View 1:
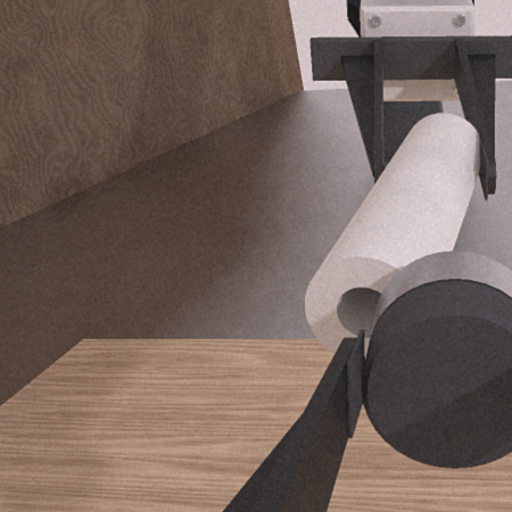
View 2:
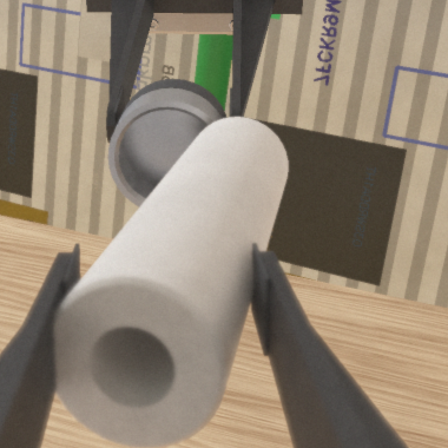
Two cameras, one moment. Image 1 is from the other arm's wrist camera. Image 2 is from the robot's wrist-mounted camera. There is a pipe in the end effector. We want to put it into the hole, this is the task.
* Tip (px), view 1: [365, 312]
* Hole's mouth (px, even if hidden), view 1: [455, 325]
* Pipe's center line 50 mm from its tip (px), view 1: [414, 213]
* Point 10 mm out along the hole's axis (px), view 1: [455, 302]
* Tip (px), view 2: [238, 165]
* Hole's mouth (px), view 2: [168, 159]
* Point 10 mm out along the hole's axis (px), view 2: [164, 172]
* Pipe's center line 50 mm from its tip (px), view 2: [201, 235]
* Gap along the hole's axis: 4.6 mm
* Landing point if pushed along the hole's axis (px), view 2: [237, 159]
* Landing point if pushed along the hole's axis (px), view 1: [362, 323]
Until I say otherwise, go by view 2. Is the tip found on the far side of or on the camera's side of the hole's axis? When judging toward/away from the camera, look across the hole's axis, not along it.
Camera's side
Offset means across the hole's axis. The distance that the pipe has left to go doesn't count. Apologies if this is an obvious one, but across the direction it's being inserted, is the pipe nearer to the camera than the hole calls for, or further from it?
nearer
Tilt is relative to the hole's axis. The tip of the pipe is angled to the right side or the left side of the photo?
It is angled to the right side.
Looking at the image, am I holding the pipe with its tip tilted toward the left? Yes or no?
No
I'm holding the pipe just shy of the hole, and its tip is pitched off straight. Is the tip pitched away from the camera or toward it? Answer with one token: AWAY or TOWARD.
AWAY
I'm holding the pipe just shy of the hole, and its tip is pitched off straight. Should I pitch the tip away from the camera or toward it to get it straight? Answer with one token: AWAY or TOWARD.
TOWARD
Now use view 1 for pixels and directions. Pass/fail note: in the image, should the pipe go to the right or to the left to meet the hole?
To the right
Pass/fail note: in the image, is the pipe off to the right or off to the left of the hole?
Off to the left
